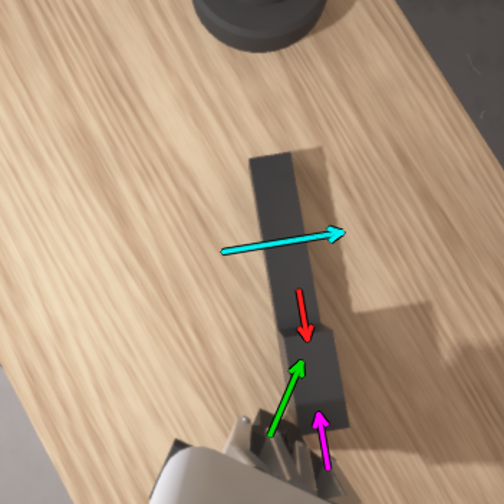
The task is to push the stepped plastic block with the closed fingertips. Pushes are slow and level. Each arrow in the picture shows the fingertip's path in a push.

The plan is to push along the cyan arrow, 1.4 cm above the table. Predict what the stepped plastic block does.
It slides, and turns clockwise by about 40° (seen from above).

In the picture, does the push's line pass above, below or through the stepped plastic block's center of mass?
Above it

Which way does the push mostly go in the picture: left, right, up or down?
right

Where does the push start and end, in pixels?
From (223, 251) to (341, 232)
